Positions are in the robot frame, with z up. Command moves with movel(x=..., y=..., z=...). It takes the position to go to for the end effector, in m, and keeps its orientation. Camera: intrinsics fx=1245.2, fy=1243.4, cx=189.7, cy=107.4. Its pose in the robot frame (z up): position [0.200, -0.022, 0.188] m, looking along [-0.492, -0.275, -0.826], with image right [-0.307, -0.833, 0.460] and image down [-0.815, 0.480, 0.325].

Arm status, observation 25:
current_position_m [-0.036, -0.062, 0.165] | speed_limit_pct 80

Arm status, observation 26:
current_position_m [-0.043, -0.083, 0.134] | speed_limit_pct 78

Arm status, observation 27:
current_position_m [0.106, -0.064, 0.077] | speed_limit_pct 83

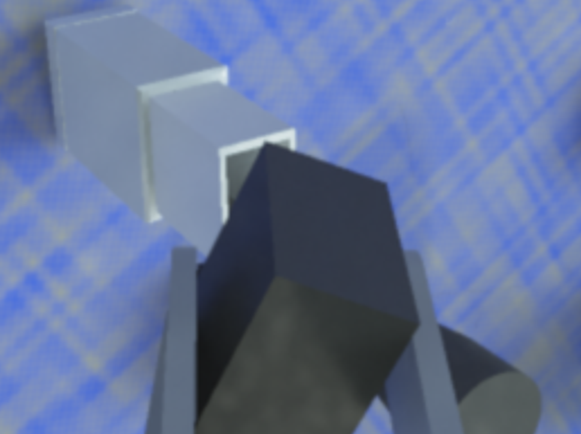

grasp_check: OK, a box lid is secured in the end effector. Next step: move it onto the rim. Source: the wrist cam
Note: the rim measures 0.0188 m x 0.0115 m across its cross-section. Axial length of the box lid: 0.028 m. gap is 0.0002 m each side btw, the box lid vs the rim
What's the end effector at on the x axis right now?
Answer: 0.106

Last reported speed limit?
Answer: 83%

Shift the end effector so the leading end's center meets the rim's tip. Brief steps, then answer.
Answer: Now at [0.106, -0.064, 0.077]
Move by [-0.003, -0.003, -0.013]
x: 0.106 - 0.003 = 0.103
y: -0.064 - 0.003 = -0.067
z: 0.077 - 0.013 = 0.064
So: movel(x=0.103, y=-0.067, z=0.064)

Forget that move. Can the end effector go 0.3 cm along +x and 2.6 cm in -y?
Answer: movel(x=0.109, y=-0.090, z=0.077)
